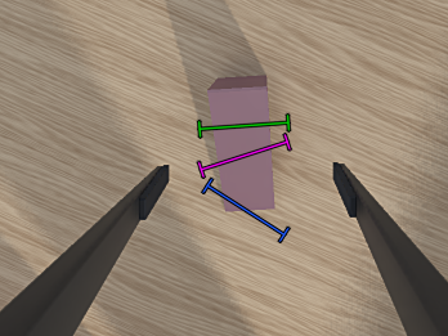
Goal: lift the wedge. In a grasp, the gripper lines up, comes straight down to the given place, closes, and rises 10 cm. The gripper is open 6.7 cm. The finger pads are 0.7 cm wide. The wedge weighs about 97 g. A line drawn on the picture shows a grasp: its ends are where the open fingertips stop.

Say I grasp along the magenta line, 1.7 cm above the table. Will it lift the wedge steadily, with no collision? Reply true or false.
true
